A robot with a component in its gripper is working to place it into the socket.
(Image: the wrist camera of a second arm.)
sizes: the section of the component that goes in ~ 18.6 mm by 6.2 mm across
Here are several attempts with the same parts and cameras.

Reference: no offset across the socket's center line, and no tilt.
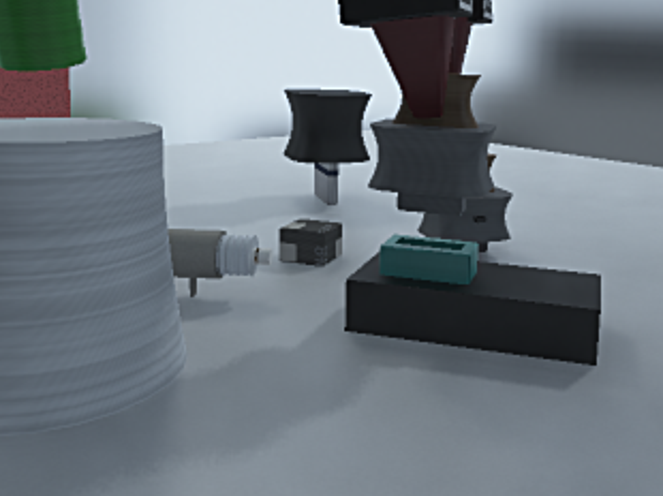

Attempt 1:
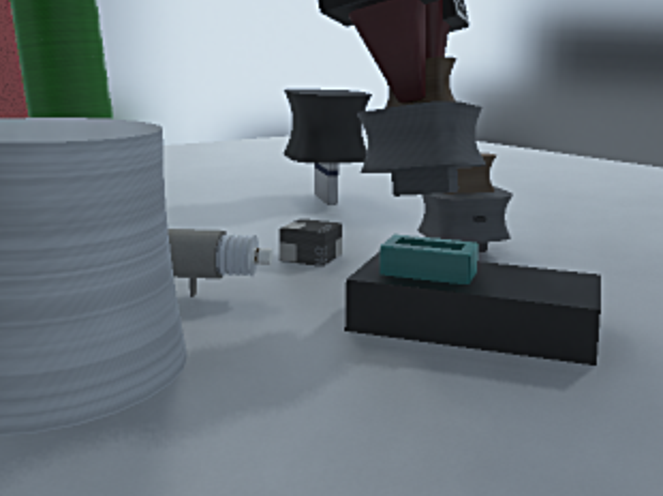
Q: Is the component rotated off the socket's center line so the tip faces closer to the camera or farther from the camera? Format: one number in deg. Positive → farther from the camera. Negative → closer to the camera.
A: -12
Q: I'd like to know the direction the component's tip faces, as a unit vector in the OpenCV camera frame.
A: [0.06, 1.00, -0.07]

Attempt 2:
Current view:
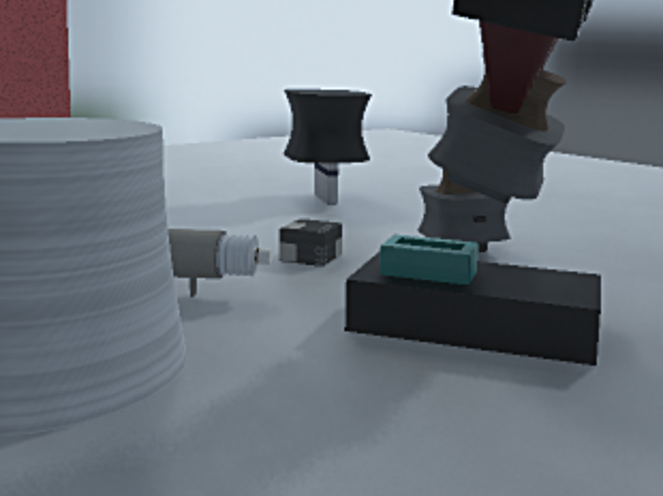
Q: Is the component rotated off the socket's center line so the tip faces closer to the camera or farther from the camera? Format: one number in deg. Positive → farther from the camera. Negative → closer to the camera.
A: +14
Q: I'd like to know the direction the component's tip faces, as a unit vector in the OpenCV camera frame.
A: [-0.29, 0.88, 0.38]

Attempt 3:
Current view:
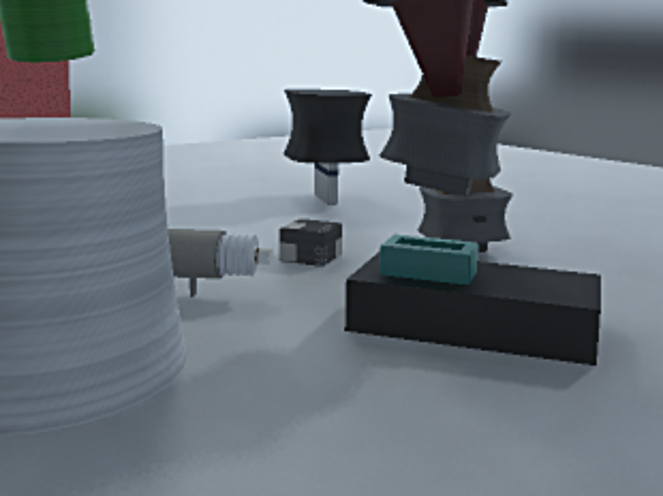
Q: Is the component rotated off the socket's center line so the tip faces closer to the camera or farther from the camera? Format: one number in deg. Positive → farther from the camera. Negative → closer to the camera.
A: +1
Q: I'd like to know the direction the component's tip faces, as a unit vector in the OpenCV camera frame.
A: [-0.16, 0.97, 0.16]

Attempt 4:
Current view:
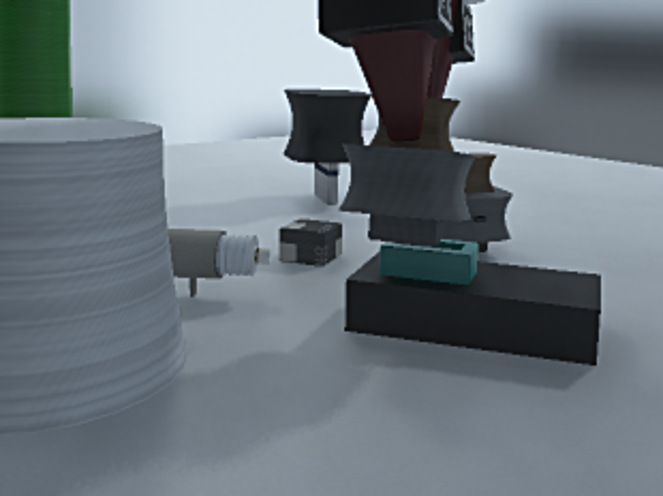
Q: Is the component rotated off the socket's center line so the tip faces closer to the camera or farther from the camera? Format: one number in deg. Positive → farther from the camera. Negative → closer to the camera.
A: -11
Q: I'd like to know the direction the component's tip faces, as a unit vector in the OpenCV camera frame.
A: [-0.08, 1.00, -0.04]

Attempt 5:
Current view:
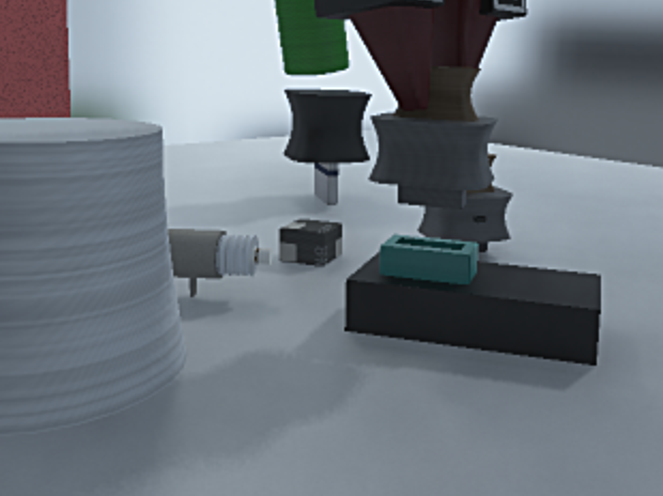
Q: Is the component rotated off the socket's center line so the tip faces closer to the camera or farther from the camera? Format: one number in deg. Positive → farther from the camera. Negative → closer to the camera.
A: 0
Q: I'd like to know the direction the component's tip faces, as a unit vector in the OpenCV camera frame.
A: [-0.04, 0.99, 0.14]

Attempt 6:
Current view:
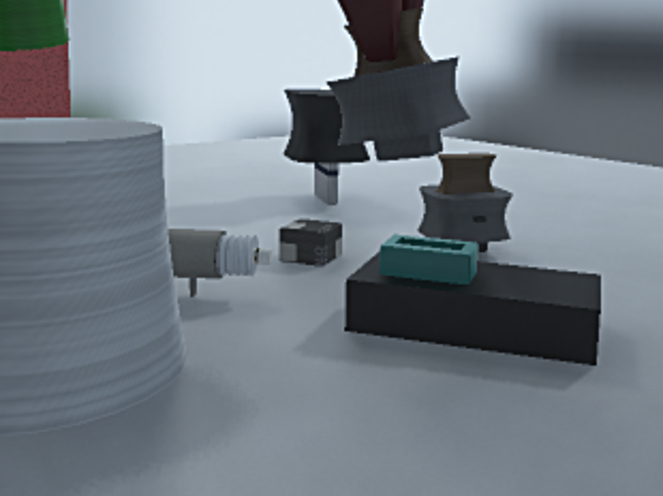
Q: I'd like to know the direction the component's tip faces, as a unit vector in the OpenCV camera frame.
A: [0.19, 0.97, 0.14]

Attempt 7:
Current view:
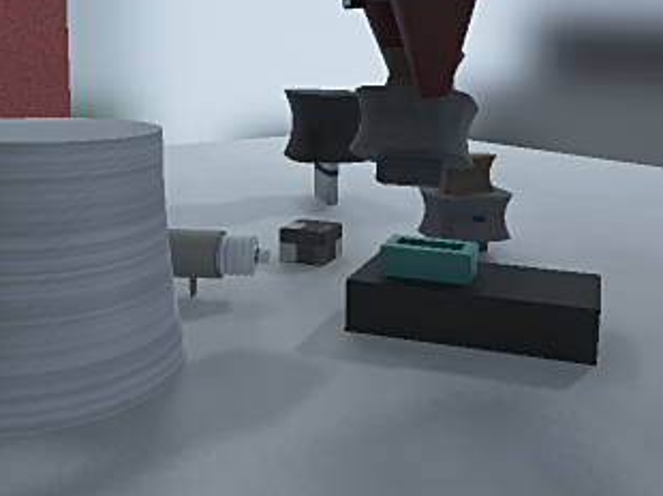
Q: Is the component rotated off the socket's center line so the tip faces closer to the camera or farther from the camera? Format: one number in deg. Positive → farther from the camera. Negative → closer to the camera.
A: -18
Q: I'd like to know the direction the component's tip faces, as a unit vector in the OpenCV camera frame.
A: [-0.10, 0.98, -0.17]
